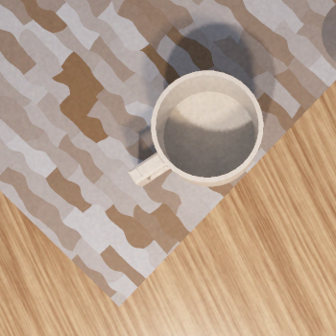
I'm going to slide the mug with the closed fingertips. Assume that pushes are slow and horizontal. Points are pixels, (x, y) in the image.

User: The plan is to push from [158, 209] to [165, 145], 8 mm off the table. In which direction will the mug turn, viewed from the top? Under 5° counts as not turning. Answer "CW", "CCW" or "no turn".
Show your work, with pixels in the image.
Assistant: In the image, it goes mostly up.
The center of mass is at [202, 136]. Projected to the push's height, it's at [203, 140].
The push's line passes left of the center of mass.
Pushing up, left of the center of mass, turns it clockwise.
Answer: CW
